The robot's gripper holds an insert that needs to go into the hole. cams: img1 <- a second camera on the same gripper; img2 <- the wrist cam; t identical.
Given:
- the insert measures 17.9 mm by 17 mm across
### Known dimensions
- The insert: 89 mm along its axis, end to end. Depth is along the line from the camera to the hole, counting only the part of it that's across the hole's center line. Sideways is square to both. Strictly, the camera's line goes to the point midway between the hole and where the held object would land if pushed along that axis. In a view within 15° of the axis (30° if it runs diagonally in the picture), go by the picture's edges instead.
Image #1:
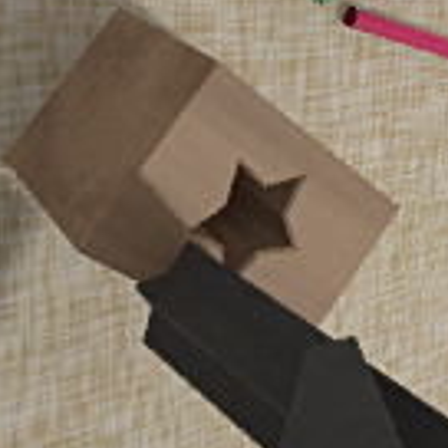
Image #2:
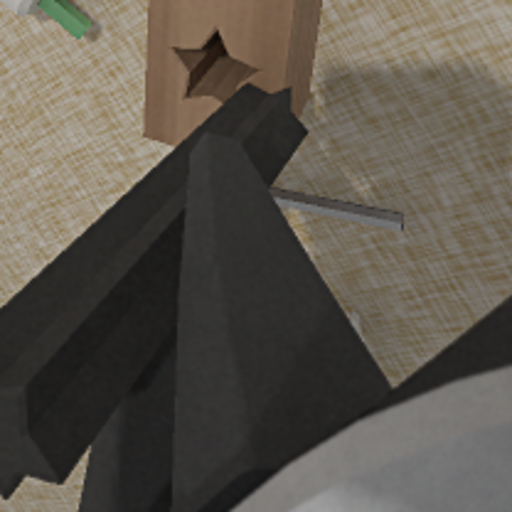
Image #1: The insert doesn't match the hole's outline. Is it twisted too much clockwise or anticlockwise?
clockwise
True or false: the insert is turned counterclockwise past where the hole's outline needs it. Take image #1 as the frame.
False
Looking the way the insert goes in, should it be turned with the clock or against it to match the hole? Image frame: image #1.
Against it
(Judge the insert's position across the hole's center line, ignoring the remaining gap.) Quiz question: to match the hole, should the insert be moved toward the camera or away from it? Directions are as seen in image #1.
Away from it
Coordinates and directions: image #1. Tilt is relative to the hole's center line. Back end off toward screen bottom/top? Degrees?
Toward screen top, 6°
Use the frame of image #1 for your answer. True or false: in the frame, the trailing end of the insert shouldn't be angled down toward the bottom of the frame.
False
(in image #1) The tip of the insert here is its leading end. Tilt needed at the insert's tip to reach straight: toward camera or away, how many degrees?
Away, 5°
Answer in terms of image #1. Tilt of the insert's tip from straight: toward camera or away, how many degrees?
Toward, 5°
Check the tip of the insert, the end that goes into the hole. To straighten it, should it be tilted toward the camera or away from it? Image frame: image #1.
Away from it
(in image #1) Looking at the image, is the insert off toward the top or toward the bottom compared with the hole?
It's off toward the bottom of the image.
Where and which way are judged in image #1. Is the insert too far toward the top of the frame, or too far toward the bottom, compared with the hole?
Too far toward the bottom
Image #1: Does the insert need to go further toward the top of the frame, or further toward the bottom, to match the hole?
Further toward the top
